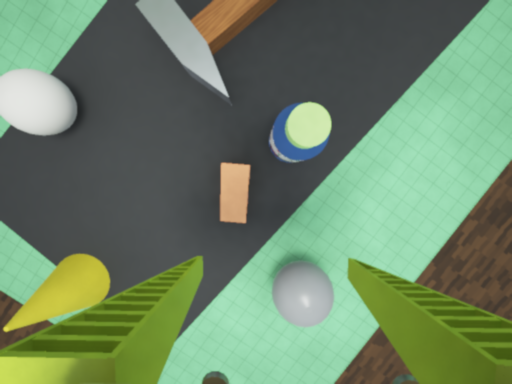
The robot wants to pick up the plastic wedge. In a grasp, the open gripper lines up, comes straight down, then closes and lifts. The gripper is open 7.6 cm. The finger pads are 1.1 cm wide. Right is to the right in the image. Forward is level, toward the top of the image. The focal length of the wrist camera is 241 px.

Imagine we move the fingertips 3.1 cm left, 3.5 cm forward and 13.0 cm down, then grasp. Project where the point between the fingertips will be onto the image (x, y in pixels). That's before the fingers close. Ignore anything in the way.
[237, 184]

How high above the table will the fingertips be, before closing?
0.2 cm

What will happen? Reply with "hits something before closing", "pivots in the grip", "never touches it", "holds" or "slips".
holds

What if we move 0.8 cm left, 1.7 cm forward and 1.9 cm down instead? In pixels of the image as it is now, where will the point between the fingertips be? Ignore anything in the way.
[260, 226]

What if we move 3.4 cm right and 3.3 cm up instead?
[370, 302]

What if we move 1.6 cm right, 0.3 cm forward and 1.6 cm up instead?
[312, 274]

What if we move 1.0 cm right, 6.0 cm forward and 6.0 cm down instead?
[282, 156]

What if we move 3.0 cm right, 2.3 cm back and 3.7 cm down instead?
[314, 277]

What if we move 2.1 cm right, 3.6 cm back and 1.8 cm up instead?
[324, 358]

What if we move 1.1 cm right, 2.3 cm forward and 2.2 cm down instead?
[291, 215]

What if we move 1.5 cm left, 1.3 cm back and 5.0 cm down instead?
[250, 257]
